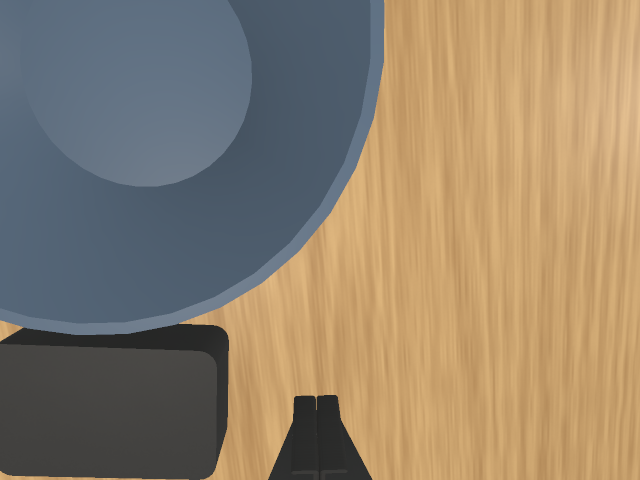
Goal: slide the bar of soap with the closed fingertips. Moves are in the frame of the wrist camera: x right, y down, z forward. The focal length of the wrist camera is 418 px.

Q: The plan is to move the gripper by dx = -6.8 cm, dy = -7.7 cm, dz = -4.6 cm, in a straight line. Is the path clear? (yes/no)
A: no

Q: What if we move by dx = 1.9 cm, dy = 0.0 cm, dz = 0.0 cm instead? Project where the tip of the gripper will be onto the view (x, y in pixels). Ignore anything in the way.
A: [365, 408]

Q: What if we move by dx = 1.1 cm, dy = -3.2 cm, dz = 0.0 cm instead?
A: [345, 324]

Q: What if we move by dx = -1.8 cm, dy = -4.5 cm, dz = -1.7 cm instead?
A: [263, 298]
